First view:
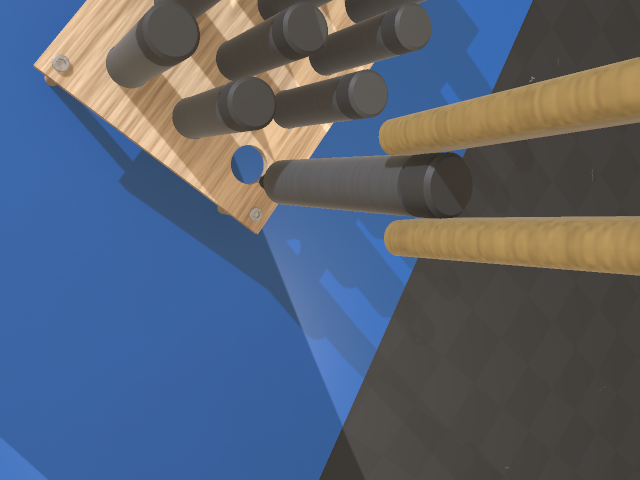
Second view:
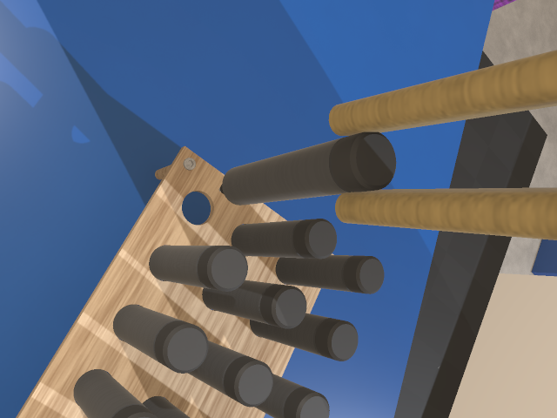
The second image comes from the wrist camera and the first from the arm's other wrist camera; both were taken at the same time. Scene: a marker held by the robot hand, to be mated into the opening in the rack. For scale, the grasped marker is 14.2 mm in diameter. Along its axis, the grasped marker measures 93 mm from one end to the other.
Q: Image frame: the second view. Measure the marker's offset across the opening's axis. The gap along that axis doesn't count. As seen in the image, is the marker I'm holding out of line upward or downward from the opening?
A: upward
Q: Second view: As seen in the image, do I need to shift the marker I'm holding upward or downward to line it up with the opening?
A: downward
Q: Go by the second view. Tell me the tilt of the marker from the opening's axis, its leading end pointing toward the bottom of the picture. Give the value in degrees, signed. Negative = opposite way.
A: -0.6
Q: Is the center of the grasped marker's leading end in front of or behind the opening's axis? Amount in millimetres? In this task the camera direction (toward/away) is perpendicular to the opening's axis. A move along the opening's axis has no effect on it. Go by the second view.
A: 4 mm behind
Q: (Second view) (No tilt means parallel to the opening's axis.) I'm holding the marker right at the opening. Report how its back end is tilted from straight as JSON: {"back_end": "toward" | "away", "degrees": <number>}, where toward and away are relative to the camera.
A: {"back_end": "toward", "degrees": 2.8}
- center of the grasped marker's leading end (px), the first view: (259, 181)
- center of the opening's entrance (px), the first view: (249, 164)
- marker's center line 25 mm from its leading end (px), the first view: (294, 182)
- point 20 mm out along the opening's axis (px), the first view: (271, 164)
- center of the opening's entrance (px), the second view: (198, 207)
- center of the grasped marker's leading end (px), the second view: (220, 189)
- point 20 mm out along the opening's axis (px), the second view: (218, 204)
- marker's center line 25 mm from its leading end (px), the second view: (248, 184)
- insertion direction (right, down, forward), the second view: [-0.54, 0.06, 0.84]
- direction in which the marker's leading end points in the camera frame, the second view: [-0.50, 0.04, 0.87]
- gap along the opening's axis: 17 mm
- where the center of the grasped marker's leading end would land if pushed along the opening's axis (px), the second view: (203, 193)
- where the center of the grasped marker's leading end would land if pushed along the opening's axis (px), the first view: (241, 180)
